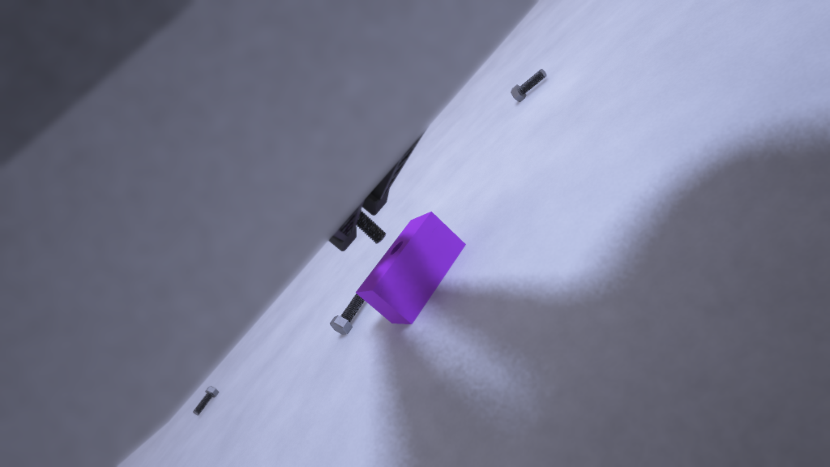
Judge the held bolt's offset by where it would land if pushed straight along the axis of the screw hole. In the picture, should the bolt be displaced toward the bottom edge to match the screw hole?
No
